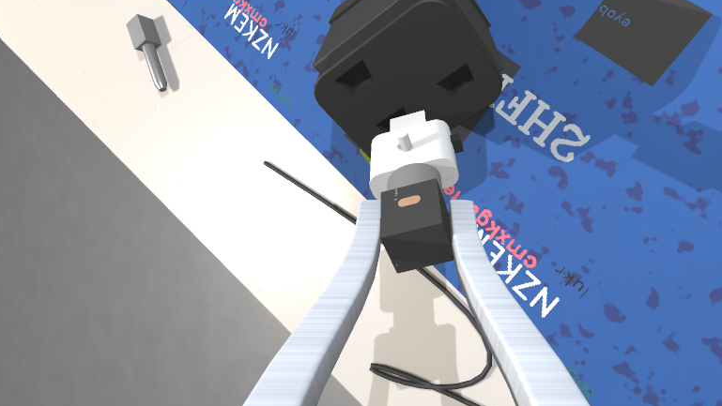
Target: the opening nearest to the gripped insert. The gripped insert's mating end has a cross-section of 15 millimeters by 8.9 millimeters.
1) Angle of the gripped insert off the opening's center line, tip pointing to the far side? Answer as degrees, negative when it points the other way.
-4

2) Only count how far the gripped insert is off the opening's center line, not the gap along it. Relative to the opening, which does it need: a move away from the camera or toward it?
away

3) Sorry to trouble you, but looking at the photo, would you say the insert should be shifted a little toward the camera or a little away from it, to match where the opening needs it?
away

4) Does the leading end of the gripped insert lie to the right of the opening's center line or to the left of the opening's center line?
right

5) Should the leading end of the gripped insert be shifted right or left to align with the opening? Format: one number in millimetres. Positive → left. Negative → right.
6

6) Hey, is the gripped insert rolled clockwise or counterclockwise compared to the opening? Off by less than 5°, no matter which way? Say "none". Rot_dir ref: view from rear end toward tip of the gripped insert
clockwise

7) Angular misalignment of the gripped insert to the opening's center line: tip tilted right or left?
left

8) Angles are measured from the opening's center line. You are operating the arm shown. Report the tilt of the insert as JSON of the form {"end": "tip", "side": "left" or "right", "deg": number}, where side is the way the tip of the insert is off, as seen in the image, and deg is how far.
{"end": "tip", "side": "left", "deg": 3}

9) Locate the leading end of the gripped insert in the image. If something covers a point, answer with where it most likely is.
(410, 122)

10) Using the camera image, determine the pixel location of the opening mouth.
(395, 123)

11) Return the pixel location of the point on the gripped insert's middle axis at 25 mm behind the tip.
(412, 158)

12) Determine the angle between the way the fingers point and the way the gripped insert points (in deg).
5

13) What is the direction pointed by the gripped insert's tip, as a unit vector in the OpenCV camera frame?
[-0.05, -0.57, 0.82]

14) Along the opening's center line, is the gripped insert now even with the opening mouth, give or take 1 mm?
no

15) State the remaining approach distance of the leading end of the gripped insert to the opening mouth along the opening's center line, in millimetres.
6 mm

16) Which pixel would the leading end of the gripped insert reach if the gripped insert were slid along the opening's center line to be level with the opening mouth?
(410, 116)

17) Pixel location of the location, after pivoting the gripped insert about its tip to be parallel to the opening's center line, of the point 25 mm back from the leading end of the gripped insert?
(409, 154)
